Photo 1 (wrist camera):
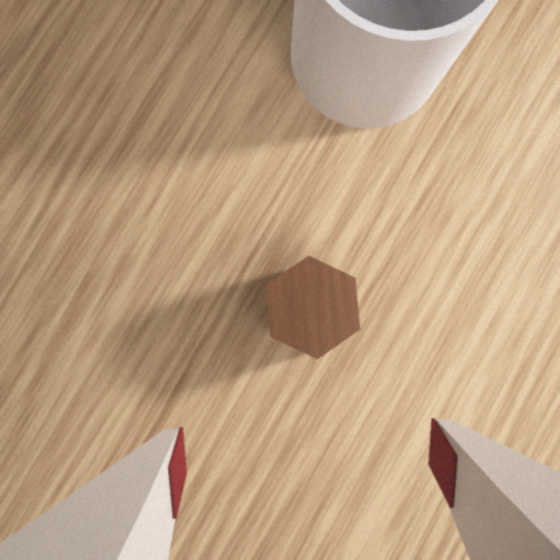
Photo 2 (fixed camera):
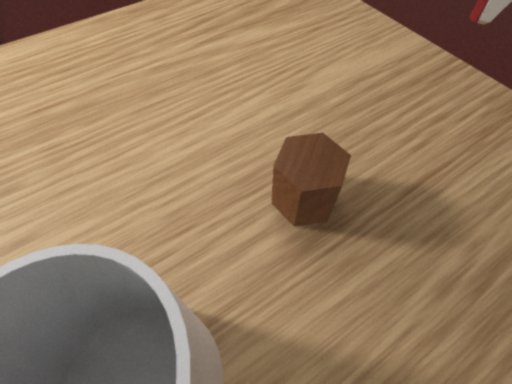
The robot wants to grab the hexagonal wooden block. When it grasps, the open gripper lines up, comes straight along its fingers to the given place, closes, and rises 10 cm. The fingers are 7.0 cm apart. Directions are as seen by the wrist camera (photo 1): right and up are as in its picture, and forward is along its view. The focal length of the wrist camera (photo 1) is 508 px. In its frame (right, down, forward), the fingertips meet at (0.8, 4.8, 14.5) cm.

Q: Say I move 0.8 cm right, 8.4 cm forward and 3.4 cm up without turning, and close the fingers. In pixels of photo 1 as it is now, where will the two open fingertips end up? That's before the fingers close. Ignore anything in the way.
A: (237, 312) and (391, 307)

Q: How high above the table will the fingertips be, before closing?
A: 2.5 cm

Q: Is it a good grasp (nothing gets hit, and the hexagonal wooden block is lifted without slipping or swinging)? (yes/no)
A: yes

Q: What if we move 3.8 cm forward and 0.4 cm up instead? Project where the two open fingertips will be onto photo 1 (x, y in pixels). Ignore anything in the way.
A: (204, 404) and (398, 397)

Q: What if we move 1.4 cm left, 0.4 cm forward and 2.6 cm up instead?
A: (141, 357) and (379, 349)

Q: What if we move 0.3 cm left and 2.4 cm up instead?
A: (175, 365) and (419, 357)

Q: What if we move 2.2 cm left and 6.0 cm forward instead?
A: (158, 400) and (331, 394)
